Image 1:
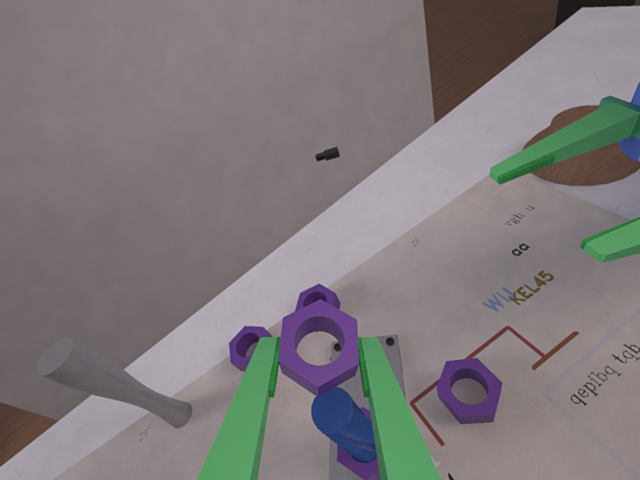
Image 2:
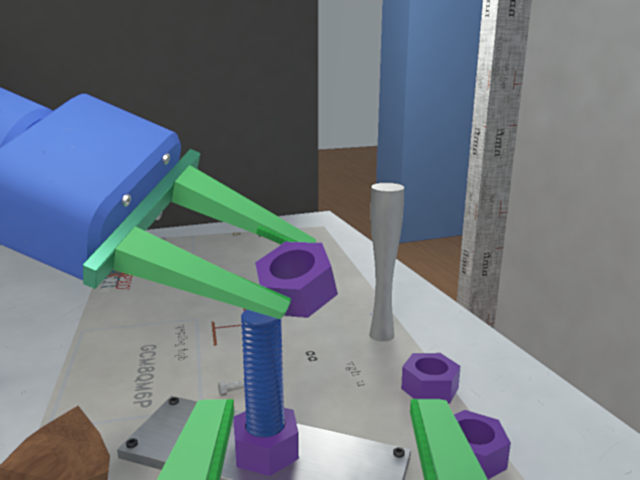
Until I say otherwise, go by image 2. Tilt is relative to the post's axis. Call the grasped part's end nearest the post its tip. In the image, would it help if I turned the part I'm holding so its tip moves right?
No

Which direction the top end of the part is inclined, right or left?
It is inclined to the left.

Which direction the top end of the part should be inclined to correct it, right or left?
It should be inclined to the right.

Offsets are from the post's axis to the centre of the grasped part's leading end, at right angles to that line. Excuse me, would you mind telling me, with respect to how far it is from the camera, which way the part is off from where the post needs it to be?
Too near the camera

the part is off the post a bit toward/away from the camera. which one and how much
toward, 6.2 mm

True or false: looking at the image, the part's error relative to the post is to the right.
True

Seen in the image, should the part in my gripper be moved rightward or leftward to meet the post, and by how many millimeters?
Leftward, 18.6 mm

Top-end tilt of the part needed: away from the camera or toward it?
The top end needs tilting 16° away from the camera.

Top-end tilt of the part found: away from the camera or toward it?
The top end is tilted 16° toward the camera.

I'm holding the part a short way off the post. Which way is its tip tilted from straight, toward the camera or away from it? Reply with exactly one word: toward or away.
away
